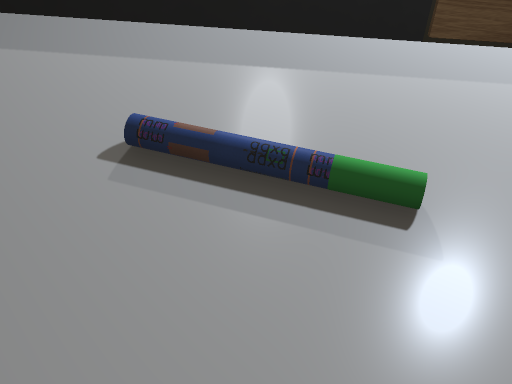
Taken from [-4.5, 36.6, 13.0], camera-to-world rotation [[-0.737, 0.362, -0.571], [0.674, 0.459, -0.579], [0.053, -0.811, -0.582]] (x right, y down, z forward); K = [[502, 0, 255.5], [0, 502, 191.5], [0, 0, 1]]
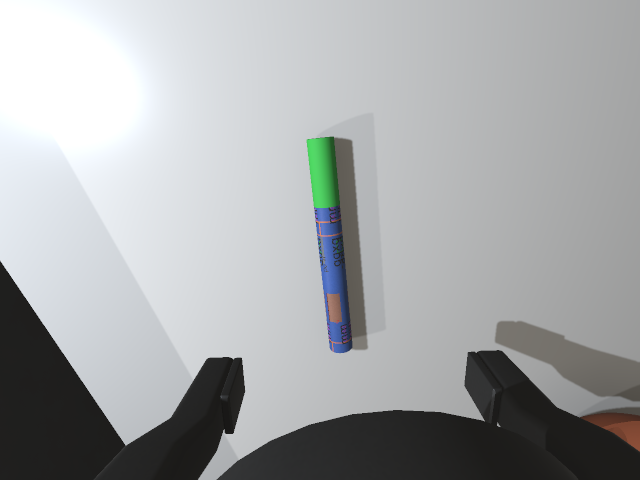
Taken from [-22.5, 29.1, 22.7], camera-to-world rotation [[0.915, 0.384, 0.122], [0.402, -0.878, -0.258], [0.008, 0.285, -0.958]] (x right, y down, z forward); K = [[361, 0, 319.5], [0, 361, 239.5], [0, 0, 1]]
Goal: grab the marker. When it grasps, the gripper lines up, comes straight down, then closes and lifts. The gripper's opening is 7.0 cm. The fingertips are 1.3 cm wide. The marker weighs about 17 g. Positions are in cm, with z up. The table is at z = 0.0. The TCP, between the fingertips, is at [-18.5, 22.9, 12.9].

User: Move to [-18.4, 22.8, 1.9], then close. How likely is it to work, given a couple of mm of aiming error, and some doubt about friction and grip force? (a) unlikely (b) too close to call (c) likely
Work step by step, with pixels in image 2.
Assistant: Open fingertips: [279, 259] and [394, 256]
Their height above the table: 1.9 cm
Way in: clear.
Between the pads: nothing. They close 0.3 cm short of it.
Answer: a
